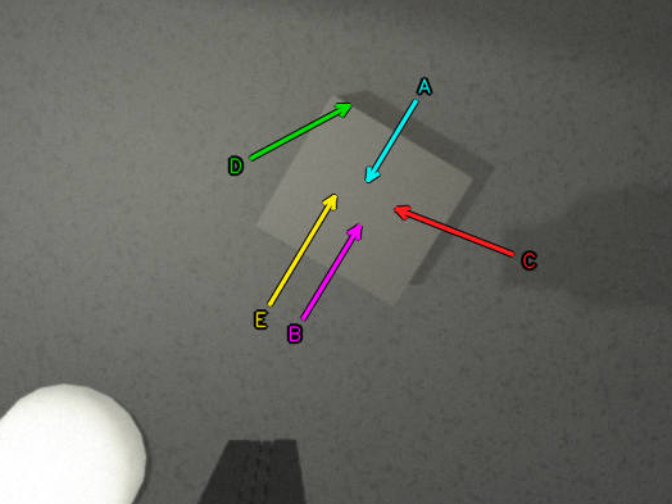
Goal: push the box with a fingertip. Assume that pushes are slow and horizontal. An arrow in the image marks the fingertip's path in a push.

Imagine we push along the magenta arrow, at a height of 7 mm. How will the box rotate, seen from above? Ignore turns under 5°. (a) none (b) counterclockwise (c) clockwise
b
